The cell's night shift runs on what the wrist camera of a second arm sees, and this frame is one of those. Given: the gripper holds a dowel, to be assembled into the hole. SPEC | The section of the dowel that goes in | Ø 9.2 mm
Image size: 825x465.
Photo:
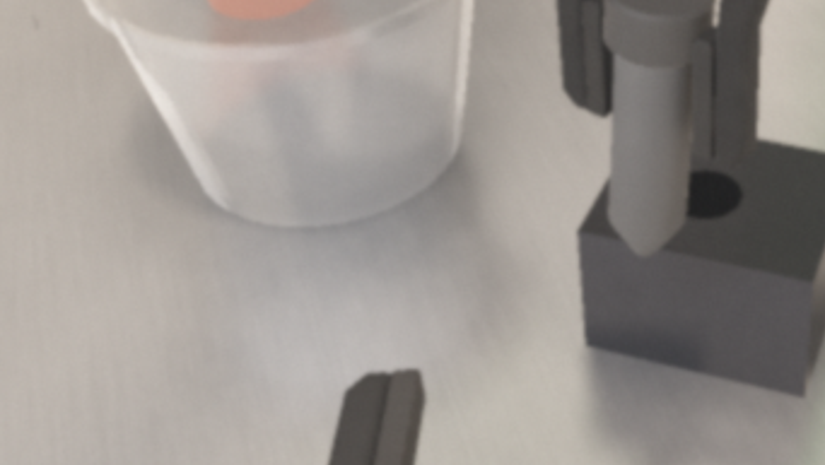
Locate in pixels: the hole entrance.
(705, 194)
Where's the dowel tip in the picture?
(644, 247)
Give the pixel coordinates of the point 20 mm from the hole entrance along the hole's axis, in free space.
(706, 67)
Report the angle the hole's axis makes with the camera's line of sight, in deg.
49
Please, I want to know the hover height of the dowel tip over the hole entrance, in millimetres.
0
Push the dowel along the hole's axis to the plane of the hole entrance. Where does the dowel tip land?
(644, 249)
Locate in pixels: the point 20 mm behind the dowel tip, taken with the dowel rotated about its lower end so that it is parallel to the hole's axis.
(640, 118)
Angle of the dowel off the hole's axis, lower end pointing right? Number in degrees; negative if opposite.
-4
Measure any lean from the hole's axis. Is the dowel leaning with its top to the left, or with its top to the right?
Top to the right
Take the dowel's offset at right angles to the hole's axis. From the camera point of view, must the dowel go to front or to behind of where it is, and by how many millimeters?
To behind, 10 mm
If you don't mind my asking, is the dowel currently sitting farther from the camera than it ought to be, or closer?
closer
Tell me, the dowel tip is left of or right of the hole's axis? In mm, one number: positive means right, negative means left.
-8
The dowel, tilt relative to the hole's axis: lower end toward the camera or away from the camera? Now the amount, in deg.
0°
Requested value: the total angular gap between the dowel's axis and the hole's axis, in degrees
4
